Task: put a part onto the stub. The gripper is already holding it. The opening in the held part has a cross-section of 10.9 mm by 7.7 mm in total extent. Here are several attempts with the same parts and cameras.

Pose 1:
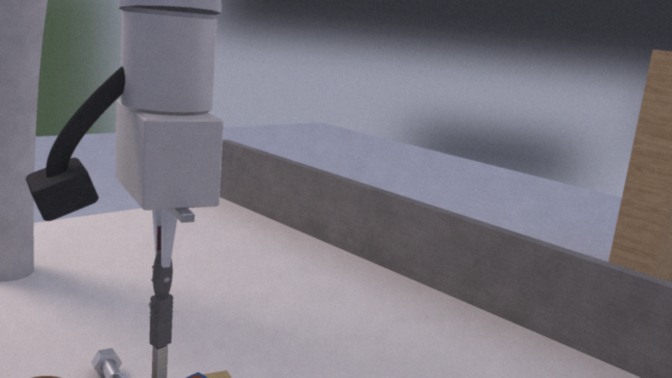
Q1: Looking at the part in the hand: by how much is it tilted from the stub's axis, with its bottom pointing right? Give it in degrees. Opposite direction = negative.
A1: 0

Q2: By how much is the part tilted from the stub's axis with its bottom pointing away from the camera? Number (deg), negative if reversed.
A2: 0

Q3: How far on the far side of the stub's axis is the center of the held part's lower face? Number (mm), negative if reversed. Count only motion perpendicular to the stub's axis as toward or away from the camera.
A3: 0.0

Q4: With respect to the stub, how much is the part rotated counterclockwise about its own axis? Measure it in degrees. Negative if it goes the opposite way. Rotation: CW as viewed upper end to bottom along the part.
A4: 0

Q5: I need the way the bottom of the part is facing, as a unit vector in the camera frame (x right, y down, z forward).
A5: [-0.09, 0.97, 0.24]

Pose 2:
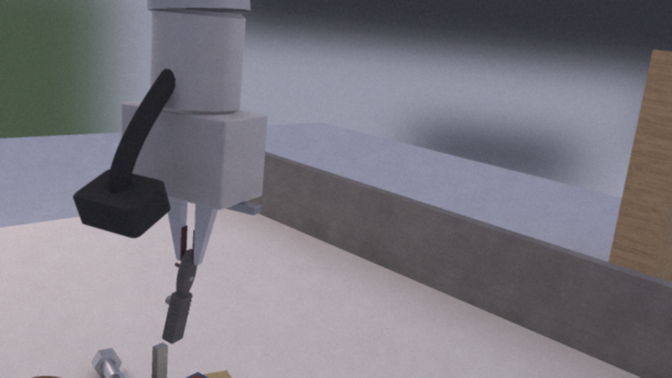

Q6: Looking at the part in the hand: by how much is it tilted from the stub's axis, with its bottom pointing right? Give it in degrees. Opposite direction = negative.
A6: -9

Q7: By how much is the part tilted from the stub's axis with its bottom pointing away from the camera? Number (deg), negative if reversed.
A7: 5

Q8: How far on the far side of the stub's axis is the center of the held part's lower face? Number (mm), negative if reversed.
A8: 1.5

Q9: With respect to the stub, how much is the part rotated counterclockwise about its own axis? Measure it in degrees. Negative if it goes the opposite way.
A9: 12

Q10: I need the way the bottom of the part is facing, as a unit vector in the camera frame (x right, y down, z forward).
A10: [-0.26, 0.93, 0.28]

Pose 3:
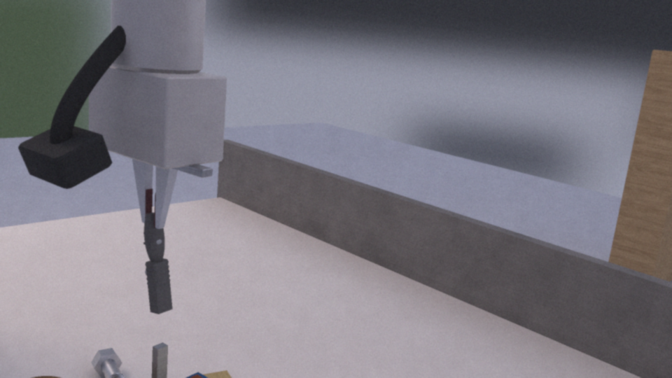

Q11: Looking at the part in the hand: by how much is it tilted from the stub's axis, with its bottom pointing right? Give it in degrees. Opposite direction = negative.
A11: 7

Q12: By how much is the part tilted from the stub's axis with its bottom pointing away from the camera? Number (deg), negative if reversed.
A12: -7

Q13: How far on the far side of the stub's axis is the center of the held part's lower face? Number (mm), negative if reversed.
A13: -0.1

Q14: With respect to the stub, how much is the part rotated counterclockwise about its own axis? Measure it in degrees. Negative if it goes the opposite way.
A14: 0

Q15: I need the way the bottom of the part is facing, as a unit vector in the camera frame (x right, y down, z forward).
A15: [0.05, 0.99, 0.15]

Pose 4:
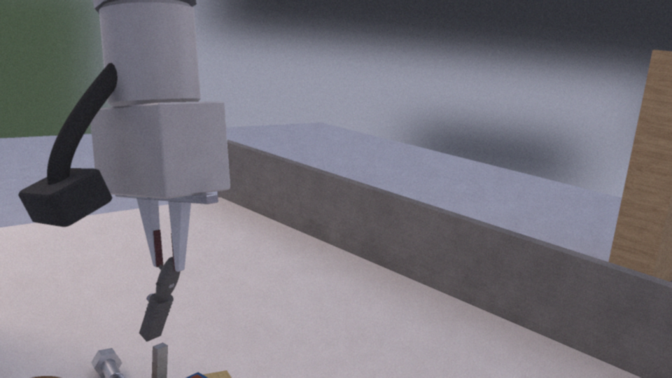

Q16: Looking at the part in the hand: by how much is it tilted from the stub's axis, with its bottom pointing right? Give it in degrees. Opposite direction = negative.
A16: -12

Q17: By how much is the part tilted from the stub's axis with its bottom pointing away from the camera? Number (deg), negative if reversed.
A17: 19

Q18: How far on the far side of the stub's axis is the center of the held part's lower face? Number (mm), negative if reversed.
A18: -6.0

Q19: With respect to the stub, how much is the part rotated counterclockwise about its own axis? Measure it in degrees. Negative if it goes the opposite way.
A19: 1

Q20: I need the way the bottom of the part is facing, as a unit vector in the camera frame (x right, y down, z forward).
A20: [-0.36, 0.80, 0.47]

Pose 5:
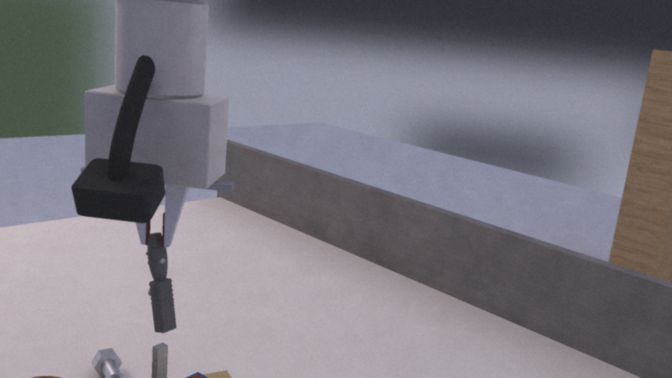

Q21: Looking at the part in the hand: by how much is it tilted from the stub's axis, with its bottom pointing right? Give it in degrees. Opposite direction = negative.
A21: 8

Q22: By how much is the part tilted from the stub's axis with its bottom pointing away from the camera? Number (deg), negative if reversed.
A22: -12

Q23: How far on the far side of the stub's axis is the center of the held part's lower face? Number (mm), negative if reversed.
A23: 0.9

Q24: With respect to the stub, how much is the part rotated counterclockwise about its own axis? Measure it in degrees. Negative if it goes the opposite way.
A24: 5

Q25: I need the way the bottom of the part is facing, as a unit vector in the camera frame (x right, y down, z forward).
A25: [0.09, 0.99, 0.08]

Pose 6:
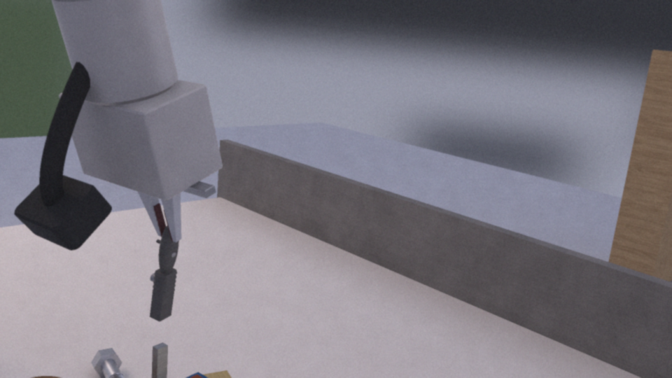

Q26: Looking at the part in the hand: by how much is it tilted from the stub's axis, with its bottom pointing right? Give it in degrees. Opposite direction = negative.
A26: -4

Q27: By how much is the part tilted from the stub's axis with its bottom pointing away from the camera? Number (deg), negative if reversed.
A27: 6

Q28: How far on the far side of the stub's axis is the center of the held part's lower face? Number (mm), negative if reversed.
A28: 2.7

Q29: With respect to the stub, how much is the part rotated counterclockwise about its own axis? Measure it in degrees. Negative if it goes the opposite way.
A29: 11

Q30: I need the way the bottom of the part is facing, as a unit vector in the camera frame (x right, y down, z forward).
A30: [-0.19, 0.93, 0.31]

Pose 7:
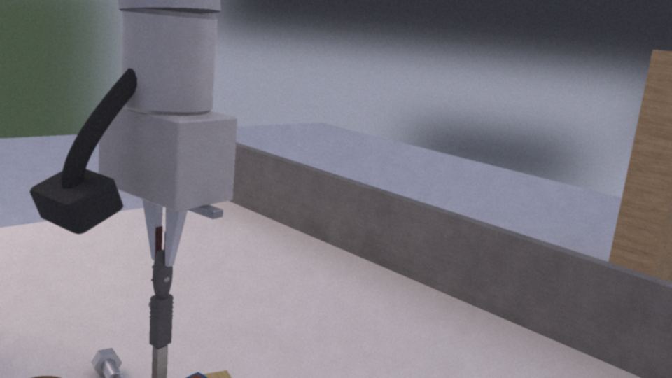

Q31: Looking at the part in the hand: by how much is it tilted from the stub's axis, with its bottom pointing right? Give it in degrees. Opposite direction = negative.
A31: 0

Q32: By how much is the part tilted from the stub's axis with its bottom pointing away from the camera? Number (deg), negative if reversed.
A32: 0

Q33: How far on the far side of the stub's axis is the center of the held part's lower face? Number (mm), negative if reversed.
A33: 0.0

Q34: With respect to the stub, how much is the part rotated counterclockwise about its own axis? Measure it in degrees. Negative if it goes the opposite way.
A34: 0

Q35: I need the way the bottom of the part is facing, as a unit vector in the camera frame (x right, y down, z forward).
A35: [-0.09, 0.97, 0.24]

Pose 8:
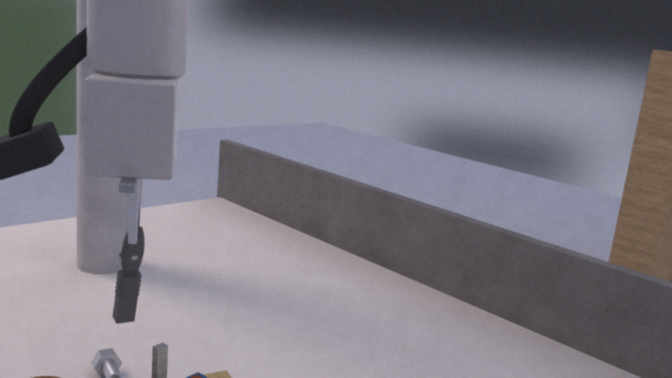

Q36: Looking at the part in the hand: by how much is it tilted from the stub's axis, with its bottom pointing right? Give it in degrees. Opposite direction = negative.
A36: -6

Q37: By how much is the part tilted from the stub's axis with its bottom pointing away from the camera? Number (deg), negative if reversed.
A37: 8

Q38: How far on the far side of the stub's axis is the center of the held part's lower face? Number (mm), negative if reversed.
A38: -8.4

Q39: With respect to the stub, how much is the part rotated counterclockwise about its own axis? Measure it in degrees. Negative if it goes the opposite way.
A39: -17

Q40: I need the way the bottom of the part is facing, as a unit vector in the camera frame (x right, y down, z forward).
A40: [-0.23, 0.91, 0.34]
